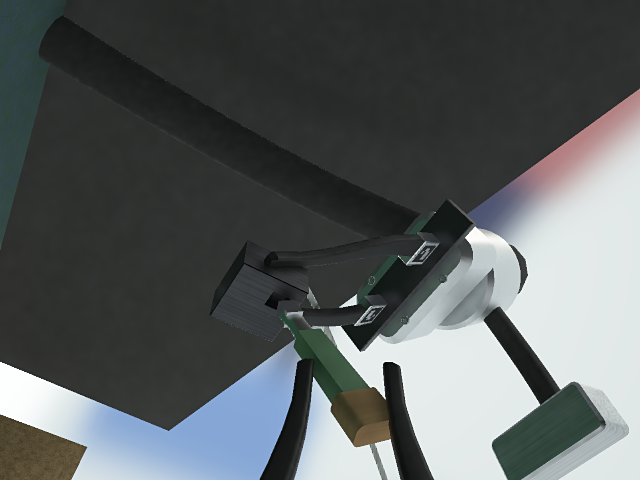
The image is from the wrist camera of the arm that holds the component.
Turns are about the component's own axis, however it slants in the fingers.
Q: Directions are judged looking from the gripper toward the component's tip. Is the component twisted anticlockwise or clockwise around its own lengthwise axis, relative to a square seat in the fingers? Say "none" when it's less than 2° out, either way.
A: Clockwise
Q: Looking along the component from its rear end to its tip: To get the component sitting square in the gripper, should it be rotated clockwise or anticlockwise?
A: Anticlockwise
